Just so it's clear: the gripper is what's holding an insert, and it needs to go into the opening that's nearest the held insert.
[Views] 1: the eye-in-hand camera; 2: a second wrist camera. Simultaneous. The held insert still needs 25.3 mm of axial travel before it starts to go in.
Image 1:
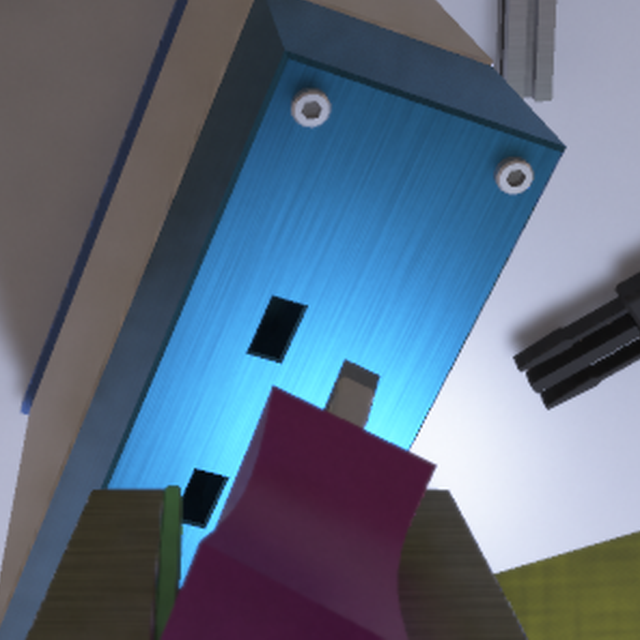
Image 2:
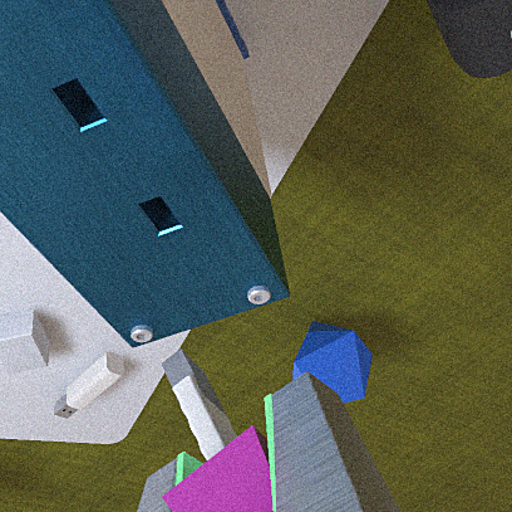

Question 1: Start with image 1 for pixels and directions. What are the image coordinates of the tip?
(348, 397)
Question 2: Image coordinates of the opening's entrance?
(277, 329)
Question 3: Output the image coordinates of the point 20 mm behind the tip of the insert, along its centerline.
(311, 515)
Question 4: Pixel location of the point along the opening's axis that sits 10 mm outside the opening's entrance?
(286, 378)
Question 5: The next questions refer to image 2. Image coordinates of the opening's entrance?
(159, 216)
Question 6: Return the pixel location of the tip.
(182, 366)
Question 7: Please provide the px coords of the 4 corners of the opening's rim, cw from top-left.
(138, 205), (159, 197), (180, 226), (159, 233)
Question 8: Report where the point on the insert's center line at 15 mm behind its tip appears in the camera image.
(220, 442)
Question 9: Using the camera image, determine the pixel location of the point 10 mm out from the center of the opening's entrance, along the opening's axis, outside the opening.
(160, 257)
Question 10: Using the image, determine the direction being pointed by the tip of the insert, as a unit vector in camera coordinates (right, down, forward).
[-0.41, -0.45, 0.79]
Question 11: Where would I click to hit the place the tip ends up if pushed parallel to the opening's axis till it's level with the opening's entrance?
(177, 249)
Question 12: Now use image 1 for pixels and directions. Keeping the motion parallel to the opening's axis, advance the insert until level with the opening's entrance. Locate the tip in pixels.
(313, 269)
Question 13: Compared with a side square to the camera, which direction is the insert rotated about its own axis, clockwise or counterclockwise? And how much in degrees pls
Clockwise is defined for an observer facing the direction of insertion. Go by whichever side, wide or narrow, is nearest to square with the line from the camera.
5° clockwise
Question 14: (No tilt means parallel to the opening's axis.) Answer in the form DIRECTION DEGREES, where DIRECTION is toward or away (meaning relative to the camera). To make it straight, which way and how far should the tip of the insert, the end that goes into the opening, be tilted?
toward 13
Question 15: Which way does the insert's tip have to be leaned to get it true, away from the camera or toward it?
Toward
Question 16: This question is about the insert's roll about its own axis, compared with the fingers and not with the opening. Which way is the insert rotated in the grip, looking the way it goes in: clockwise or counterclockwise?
clockwise
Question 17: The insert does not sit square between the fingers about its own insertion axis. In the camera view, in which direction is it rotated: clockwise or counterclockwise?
Clockwise
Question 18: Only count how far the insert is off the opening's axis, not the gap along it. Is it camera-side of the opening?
Yes.
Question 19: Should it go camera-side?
No.
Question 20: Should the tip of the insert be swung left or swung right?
It should be swung left.
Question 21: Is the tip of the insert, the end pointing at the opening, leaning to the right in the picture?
Yes
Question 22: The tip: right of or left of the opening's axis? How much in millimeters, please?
6 mm right
